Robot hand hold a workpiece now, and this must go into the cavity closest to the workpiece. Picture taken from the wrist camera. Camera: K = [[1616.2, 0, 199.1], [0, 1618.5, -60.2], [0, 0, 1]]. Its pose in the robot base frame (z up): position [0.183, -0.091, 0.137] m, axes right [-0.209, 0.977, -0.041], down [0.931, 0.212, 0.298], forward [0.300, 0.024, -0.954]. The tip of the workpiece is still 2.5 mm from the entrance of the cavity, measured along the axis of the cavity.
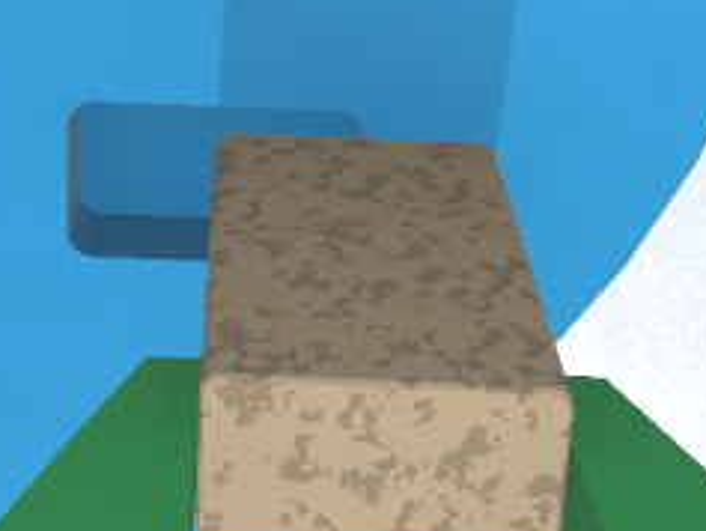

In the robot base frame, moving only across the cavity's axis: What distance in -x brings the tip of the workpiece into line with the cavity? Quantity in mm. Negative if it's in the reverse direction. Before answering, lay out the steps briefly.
Move right ≈ -12.9 mm, along [-0.24, 0.97, 0.00]
Move away from the camera ≈ -1.0 mm, along [0.97, 0.24, 0.00]
x: -12.9 × -0.24 + -1.0 × 0.97 = 2.1 mm
Answer: -2.1
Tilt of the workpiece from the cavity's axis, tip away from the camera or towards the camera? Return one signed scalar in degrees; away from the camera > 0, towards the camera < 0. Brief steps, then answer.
If it were straight, the workpiece would be seen about 27° from end-on
It's seen about 27° from end-on
Its tail end leans 27 - 27 = 0°
Answer: 0
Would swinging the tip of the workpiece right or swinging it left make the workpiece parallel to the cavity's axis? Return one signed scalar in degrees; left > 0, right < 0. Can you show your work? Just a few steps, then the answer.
Tip at (351, 205)
30 mm back along its center line: (372, 388)
If it were straight, that would be at (370, 388)
The difference has a component of 1.3 px right
At about 13.37 px/mm, that's 1.3 / 13.37 = 0.1 mm
Its tail end leans asin(0.1 / 30) = 0° that way
Answer: 0
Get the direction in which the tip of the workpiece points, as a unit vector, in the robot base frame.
[0.00, 0.00, -1.00]
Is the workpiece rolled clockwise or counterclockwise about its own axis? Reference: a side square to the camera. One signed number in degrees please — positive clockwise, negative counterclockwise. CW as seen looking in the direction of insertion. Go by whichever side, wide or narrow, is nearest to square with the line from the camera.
9
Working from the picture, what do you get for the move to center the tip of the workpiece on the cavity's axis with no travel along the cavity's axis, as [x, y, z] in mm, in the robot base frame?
[2.1, -12.7, 0.0]
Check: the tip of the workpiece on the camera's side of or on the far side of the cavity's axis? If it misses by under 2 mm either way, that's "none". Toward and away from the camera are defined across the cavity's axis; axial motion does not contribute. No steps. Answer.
none
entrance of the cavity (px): (213, 185)
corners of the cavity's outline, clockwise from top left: (67, 100), (365, 112), (356, 268), (66, 255)
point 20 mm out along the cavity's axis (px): (205, 292)
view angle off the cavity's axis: 26 degrees
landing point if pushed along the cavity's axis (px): (350, 193)
